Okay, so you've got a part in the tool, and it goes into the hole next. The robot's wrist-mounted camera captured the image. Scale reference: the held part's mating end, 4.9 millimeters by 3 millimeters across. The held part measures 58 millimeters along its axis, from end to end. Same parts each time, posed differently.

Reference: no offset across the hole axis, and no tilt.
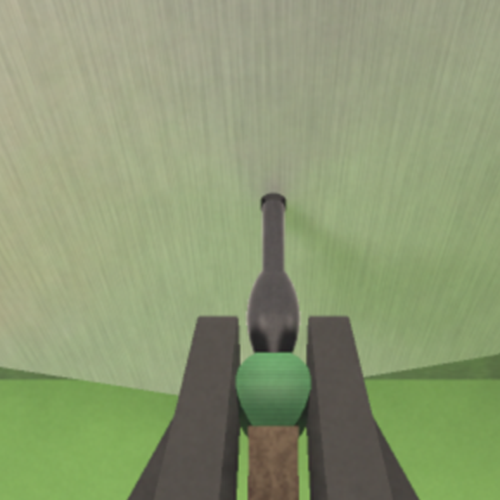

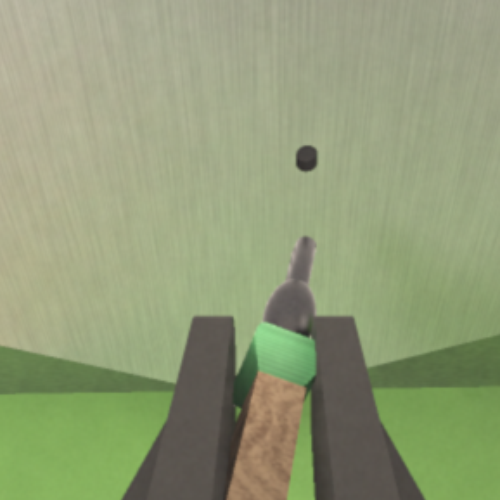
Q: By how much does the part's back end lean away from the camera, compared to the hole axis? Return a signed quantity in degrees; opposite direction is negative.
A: -14

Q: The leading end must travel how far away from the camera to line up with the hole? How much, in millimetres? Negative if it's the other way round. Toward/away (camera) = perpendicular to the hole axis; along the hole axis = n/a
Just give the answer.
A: 0
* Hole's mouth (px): (306, 158)
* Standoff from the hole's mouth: 21 mm
